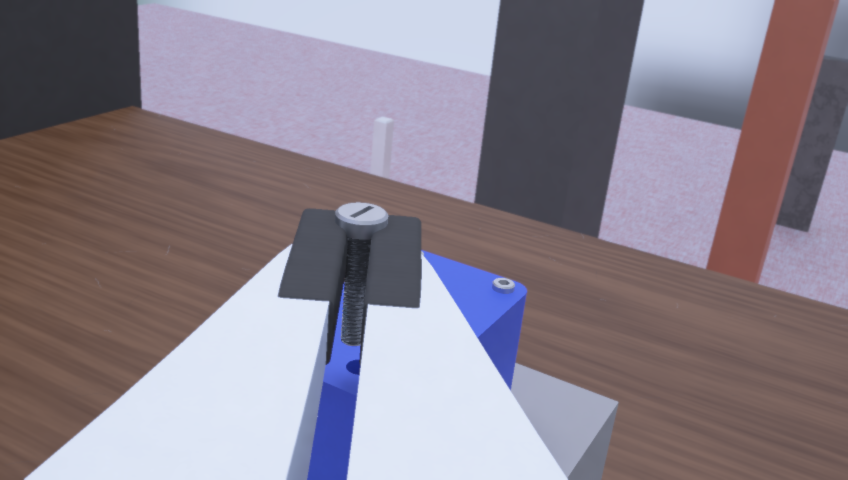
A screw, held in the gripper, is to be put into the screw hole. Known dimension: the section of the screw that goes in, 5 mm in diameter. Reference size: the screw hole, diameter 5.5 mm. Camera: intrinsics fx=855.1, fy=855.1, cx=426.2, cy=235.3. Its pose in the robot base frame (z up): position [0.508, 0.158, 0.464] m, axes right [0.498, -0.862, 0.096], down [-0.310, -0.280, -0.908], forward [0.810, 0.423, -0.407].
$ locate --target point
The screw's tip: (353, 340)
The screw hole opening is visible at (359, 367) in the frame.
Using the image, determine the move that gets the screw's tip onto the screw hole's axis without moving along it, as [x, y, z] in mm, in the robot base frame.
[2.8, -0.2, 0.0]

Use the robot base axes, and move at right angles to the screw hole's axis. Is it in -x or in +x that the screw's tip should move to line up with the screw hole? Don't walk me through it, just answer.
+x

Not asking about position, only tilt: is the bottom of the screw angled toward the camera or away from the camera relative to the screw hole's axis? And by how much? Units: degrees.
0 deg

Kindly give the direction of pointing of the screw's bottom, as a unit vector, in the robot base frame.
[0.00, 0.00, -1.00]

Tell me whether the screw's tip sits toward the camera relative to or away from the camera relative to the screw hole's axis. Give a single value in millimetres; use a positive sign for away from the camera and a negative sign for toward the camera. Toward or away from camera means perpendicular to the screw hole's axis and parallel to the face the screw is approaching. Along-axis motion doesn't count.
-2.2

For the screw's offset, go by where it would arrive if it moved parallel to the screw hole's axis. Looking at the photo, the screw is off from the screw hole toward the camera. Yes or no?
Yes

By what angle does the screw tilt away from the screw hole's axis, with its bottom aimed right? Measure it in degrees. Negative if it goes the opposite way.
0

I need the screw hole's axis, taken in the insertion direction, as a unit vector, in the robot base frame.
[0.00, 0.00, -1.00]
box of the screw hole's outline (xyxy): [345, 359, 373, 375]
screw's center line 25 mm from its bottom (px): (361, 220)
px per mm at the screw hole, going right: 5.1
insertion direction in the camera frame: [-0.10, 0.91, 0.41]
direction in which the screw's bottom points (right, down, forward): [-0.09, 0.91, 0.40]
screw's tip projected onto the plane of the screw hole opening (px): (350, 372)
